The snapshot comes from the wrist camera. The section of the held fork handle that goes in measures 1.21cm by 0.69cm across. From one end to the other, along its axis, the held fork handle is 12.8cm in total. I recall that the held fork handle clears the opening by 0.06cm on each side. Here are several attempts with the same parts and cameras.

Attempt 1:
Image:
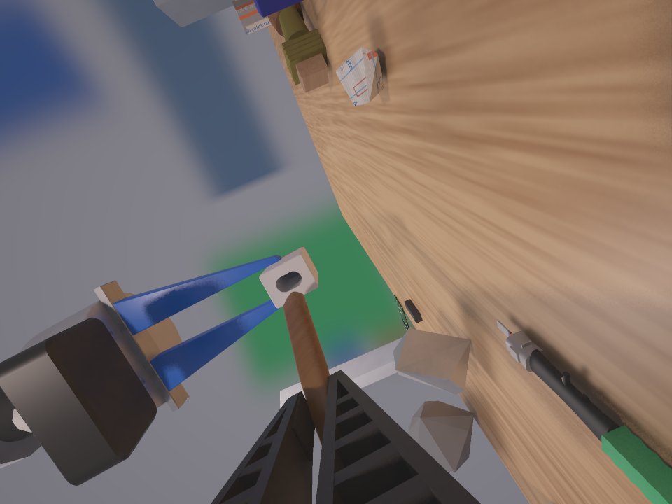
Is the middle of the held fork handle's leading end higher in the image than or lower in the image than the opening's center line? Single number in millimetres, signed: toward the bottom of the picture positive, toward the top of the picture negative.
+5
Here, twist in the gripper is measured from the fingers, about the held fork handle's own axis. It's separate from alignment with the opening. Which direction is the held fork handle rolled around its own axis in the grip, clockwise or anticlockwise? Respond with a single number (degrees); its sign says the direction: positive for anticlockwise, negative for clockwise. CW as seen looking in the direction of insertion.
+28
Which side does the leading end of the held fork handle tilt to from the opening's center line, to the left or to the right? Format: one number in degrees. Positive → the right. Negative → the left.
-13
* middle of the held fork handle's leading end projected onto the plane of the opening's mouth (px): [293, 292]
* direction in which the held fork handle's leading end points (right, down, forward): [-0.27, -0.48, 0.84]

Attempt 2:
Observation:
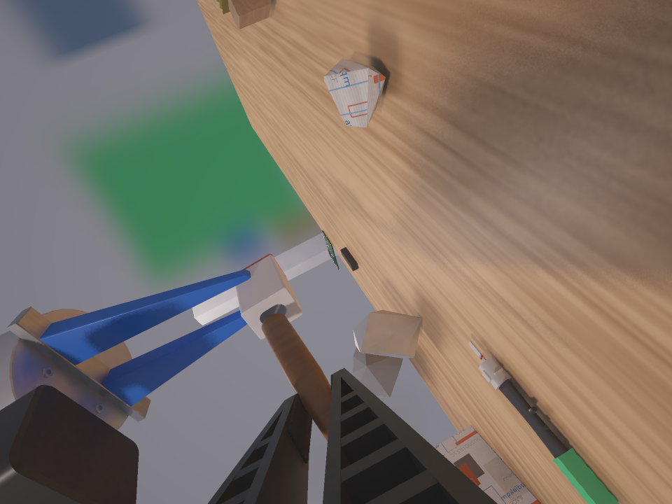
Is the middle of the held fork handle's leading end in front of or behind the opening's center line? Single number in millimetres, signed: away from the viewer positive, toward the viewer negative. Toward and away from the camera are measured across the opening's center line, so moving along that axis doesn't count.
+2
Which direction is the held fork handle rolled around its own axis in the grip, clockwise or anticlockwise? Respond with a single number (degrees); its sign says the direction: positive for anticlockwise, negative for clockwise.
-6
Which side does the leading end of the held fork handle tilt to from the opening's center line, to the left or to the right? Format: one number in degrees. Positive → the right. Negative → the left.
-7
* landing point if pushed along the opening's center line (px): [271, 318]
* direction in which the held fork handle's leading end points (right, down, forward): [-0.44, -0.30, 0.85]

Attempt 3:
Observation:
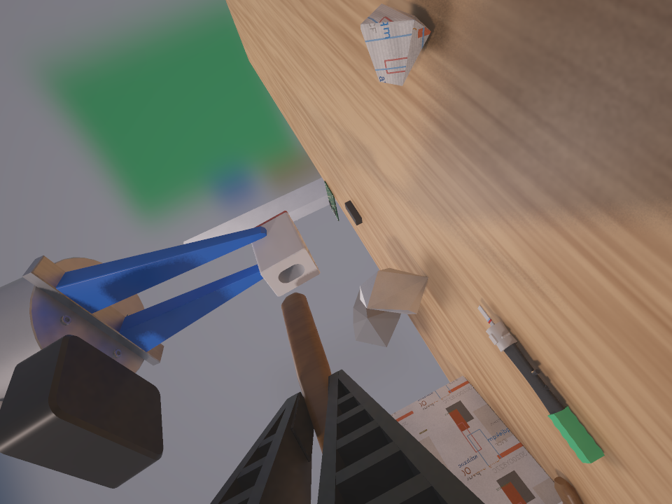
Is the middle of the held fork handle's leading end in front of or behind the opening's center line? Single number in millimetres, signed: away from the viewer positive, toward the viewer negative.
+7
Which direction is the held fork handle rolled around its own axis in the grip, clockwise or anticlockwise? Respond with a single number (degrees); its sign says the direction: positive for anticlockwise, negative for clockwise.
0
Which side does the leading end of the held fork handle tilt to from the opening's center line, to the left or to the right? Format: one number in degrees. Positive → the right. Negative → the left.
+3
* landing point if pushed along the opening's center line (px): [288, 286]
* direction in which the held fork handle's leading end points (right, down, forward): [-0.27, -0.48, 0.84]

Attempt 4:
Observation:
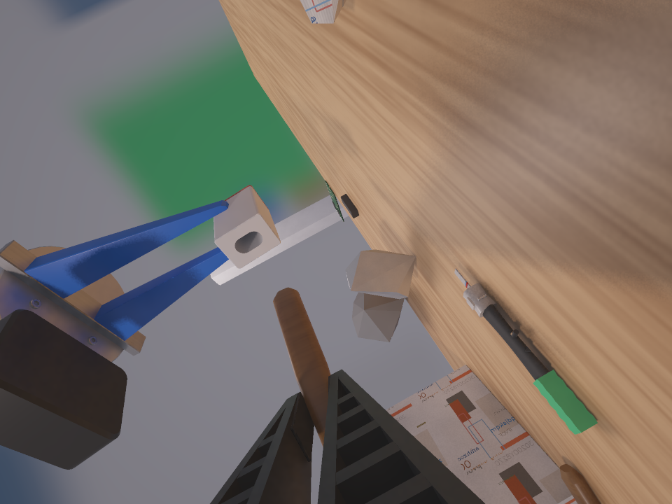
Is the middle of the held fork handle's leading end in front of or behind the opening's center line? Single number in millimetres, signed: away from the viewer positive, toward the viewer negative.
+21
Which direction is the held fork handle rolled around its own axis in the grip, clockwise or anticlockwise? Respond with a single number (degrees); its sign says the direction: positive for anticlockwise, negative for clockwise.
-7
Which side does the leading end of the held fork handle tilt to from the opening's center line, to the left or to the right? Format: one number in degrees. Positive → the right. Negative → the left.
-1
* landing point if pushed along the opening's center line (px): [278, 274]
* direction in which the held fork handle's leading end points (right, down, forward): [-0.33, -0.53, 0.78]

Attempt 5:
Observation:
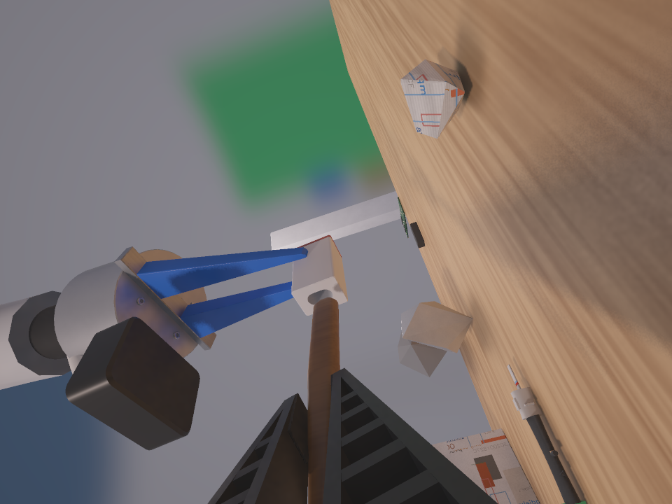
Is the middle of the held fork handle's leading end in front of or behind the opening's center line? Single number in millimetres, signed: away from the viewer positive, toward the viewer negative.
-5
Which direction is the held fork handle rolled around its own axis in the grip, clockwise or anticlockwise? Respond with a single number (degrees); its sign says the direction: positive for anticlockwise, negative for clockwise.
-2
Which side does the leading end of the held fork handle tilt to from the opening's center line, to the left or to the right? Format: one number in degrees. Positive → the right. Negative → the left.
+3
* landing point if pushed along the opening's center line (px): [325, 290]
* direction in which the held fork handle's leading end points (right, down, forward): [-0.01, -0.42, 0.91]
